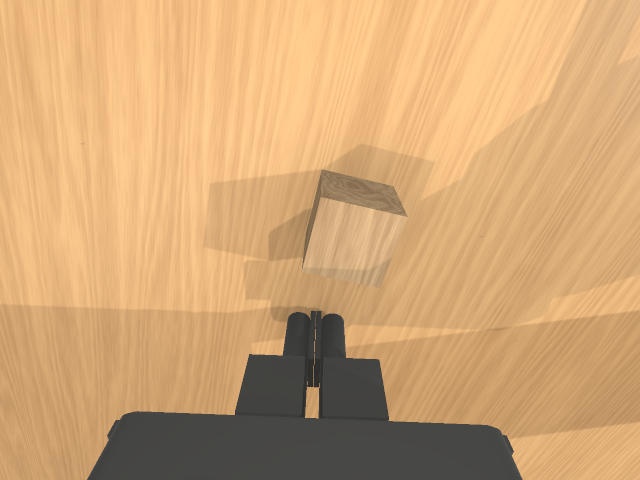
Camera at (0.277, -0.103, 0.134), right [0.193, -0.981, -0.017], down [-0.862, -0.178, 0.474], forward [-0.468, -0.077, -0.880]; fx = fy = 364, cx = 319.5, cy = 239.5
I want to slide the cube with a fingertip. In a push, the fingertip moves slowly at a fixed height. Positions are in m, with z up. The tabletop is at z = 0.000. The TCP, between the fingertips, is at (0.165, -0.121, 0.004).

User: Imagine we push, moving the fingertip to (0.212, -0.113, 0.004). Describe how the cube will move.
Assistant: It slides, and turns clockwise by about 10° (seen from above).

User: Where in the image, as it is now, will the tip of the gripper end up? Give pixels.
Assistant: (317, 232)

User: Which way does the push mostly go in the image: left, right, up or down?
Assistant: up

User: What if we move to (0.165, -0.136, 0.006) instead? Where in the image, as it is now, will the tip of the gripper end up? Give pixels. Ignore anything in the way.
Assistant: (346, 332)

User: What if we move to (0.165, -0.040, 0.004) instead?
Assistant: (137, 295)

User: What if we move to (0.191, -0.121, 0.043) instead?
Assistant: (327, 343)
